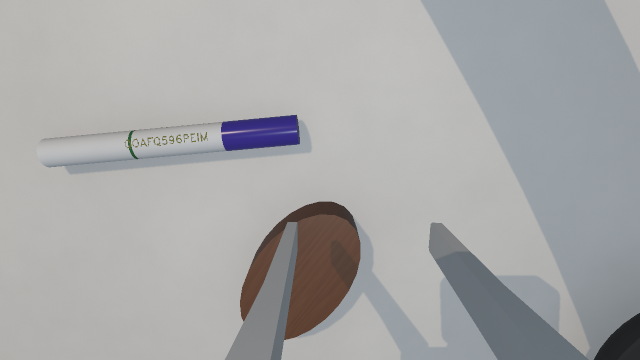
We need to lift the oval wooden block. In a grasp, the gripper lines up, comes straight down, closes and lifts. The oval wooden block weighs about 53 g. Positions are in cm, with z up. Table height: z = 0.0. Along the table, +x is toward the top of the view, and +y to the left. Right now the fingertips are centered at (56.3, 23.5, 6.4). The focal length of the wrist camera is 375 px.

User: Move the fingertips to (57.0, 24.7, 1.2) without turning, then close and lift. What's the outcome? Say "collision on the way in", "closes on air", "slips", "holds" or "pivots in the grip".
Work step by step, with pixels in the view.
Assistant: Open fingertips: (281, 187) and (382, 187)
Their height above the table: 1.2 cm
Way in: clear.
Between the pads: nothing. They close 0.5 cm to the side of it.
Answer: closes on air

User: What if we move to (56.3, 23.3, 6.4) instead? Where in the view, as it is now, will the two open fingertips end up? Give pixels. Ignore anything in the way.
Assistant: (302, 235) and (434, 235)

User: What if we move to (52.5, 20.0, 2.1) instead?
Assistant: (365, 268) and (465, 268)
